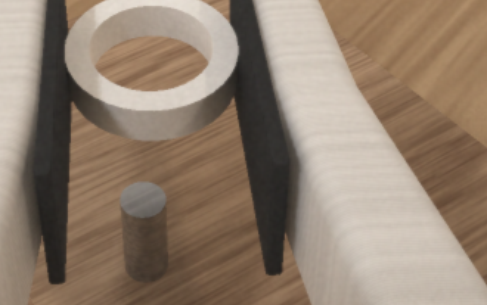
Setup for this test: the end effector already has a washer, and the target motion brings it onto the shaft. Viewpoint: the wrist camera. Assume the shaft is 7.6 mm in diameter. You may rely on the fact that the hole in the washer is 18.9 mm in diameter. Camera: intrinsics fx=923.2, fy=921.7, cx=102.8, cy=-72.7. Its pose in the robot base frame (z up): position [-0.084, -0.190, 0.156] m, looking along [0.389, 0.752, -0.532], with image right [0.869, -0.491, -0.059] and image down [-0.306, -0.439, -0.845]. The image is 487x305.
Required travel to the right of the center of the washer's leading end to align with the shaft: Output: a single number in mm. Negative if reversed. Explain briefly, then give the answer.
Leading end at [151, 76], shaft at [142, 199]
Gap along the axis ≈ 21.9 mm
Pushed straight on, it lands at [156, 175]
Its miss has a component of 14.2 px to the right
Scale that way ≈ 6.0 px/mm
Offset = 14.2 / 6.0 = 2.4 mm
=> -2.4
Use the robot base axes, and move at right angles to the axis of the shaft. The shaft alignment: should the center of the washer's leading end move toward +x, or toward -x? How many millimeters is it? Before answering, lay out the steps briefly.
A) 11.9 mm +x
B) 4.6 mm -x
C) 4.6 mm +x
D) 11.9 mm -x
Move to the right ≈ -2.4 mm, along [0.87, -0.50, 0.00]
Move away from the viewer ≈ -5.1 mm, along [0.50, 0.87, 0.00]
x: -2.4 × 0.87 + -5.1 × 0.5 = -4.6 mm
=> B
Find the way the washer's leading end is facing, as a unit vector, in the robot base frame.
[0.03, 0.05, -1.00]
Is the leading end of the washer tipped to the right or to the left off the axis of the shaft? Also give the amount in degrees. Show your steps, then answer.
Leading end at [151, 76]
10 mm back along its center line: [150, 29]
If it were straight, that would be at [149, 26]
The difference has a component of 0.1 px to the right
At about 6.66 px/mm, that's 0.1 / 6.66 = 0.0 mm
Its upper end leans asin(0.0 / 10) = 0° that way
=> 0°
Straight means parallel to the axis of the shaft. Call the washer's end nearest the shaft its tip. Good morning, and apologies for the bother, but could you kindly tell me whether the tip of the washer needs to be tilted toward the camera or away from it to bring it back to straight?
Toward
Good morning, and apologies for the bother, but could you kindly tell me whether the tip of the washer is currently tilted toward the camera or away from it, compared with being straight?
Away
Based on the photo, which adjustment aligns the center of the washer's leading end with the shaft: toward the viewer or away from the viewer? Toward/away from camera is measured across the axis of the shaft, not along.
toward
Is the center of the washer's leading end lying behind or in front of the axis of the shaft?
behind
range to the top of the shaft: 15.8 cm
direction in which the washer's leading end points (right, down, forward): [0.06, 0.81, 0.58]
